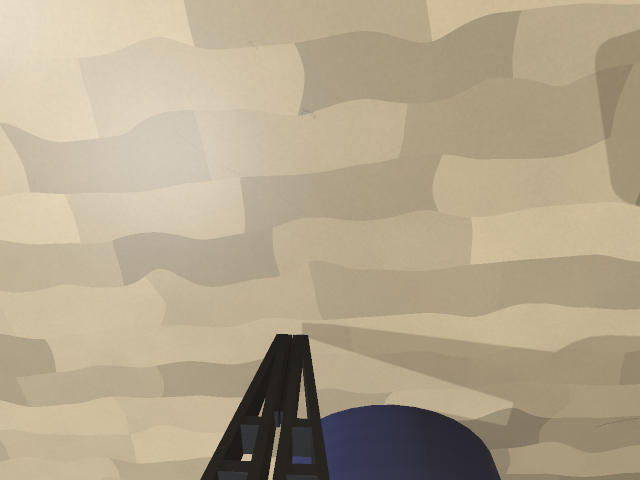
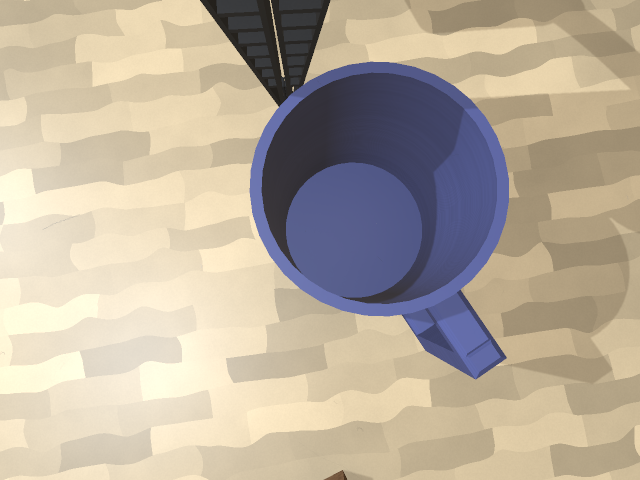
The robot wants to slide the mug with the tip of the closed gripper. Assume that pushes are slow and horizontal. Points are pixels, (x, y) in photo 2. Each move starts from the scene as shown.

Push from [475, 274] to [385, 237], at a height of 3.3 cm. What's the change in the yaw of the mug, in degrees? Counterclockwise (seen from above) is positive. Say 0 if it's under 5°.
0

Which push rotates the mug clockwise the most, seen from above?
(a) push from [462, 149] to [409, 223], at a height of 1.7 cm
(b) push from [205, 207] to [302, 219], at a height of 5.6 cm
(a)

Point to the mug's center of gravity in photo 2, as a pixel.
[369, 228]

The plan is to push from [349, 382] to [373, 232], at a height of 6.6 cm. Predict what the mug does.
It slides along with almost no turn.

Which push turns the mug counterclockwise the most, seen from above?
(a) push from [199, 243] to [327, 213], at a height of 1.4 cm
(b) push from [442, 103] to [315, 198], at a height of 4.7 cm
(b)
